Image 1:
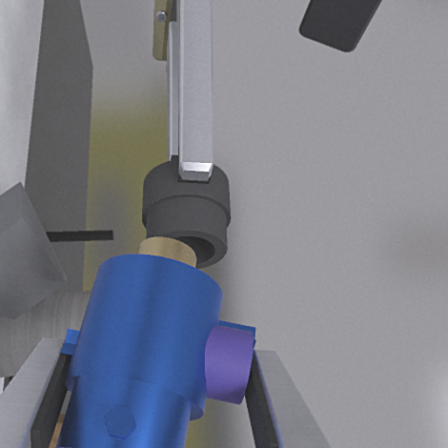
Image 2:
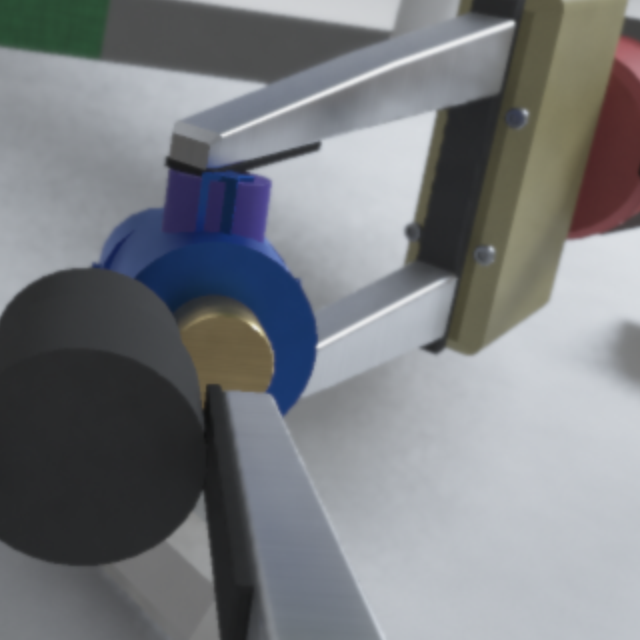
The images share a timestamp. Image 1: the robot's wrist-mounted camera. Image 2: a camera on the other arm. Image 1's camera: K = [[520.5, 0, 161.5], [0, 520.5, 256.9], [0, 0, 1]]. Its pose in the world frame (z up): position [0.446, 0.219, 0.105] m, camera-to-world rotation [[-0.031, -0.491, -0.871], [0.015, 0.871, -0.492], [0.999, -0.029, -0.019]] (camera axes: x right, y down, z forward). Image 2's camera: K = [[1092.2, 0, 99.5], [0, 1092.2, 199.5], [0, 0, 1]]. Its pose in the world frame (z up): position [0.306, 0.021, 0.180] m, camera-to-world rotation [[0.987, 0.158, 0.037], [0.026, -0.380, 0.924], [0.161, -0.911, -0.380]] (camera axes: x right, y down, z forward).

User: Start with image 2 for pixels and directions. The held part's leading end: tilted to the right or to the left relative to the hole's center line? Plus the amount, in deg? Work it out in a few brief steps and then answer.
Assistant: Leading end at (220, 366)
50 mm back along its center line: (188, 278)
If it were straight, that would be at (198, 230)
The difference has a component of 11.4 px to the left
At about 5.48 px/mm, that's 11.4 / 5.48 = 2.1 mm
Its tail end leans asin(2.1 / 50) = 2° that way, so its leading end points to the right
=> 2 deg right
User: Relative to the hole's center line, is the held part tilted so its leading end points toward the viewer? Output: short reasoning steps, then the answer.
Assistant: Leading end at (220, 366)
50 mm back along its center line: (188, 278)
If it were straight, that would be at (198, 230)
The difference has a component of 45.4 px away from the viewer
At about 5.01 px/mm, that's 45.4 / 5.01 = 9.1 mm
Its tail end leans asin(9.1 / 50) = 10° that way, so its leading end points toward the viewer
=> yes
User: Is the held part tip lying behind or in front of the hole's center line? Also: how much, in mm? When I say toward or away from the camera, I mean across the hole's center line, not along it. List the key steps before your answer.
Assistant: Image 2: leading end at (220, 366), hole at (87, 353)
Image 1: leading end at (167, 252), hole at (186, 251)
Let g be the gap along the axis, d the offset away from image 2's camera, and s the offset to the right in image 2
s ≈ 17.6 mm
In image 2 it looks -0.6 mm out along the axis: 0.48 g - 0.87 d + 0.11 s = -0.6
In image 1 it looks 0.2 mm out along the axis: 0.87 g - 0.12 d - 0.49 s = 0.2
Solving: g = 11.4 mm, d = 9.2 mm
=> 9.2 mm behind
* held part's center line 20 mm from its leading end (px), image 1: (150, 324)
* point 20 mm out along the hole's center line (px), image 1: (187, 313)
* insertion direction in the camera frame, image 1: [0.02, -0.87, 0.49]
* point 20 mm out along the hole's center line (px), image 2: (91, 286)
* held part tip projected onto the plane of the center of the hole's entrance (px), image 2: (227, 410)
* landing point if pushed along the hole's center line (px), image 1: (168, 214)
